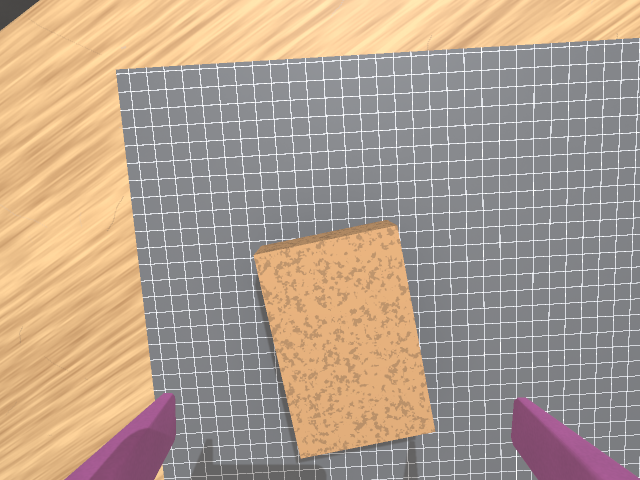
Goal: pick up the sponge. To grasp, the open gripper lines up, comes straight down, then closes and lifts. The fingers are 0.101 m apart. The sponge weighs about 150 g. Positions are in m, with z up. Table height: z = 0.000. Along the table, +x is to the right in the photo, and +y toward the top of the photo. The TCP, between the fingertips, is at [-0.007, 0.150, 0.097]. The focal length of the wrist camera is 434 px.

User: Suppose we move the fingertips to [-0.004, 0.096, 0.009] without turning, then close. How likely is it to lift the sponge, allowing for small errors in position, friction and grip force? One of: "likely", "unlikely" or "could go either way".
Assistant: could go either way

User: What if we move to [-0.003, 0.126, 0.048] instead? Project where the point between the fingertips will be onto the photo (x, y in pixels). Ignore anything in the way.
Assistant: [346, 407]

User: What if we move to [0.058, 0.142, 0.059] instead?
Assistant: [506, 383]

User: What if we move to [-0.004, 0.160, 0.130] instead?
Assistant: [372, 454]
